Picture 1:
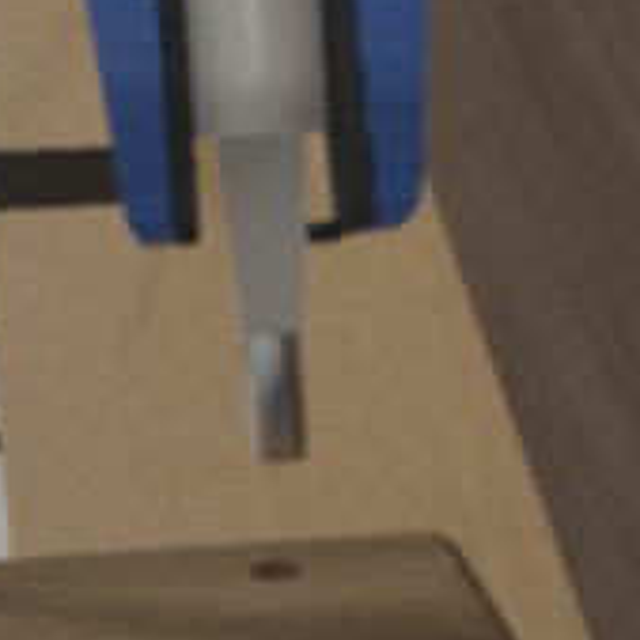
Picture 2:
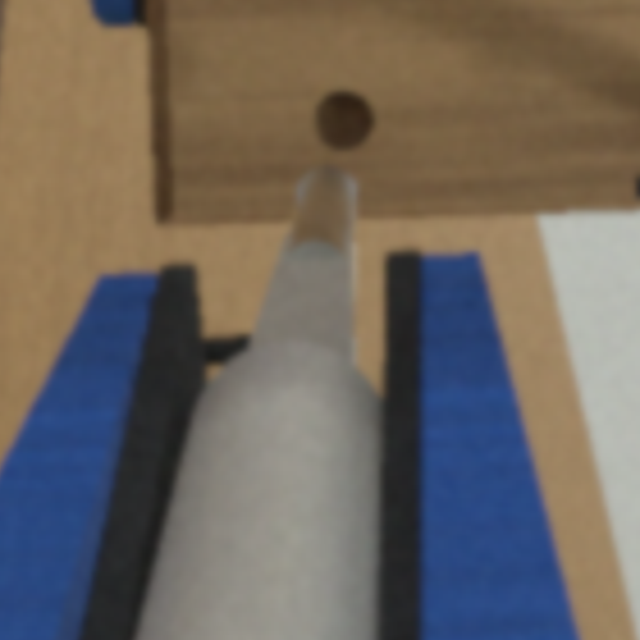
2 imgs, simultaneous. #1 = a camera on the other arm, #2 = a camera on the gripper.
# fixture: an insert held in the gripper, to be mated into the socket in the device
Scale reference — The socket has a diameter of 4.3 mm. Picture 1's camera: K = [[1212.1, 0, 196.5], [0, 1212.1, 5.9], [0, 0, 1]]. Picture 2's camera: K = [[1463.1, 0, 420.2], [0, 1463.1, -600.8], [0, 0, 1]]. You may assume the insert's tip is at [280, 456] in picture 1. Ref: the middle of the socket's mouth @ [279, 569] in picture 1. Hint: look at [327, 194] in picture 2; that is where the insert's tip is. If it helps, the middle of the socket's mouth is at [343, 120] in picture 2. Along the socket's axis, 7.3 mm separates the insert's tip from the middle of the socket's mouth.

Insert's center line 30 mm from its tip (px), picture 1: [254, 33]
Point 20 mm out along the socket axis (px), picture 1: [258, 275]
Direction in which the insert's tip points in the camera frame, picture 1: [0.06, 0.99, -0.11]
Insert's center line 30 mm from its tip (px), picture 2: [273, 559]
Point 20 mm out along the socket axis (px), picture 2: [323, 300]
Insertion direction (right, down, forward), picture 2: [0.00, -0.01, 1.00]
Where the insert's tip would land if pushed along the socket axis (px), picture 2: [334, 136]
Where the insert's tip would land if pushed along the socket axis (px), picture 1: [288, 563]
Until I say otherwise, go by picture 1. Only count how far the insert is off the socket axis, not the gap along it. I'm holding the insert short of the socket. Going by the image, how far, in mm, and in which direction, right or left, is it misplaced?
1 mm, right
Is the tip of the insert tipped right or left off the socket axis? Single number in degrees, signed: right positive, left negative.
-1
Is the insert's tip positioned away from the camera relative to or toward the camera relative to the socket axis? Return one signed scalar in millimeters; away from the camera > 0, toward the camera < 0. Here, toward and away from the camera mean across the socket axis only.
1
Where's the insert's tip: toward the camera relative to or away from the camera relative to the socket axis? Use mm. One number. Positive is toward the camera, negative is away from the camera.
-1
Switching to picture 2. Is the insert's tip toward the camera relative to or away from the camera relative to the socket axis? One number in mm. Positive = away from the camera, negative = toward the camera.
1
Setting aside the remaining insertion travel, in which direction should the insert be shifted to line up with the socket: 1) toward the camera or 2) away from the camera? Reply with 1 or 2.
1
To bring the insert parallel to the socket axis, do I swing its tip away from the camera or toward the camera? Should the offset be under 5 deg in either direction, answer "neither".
neither
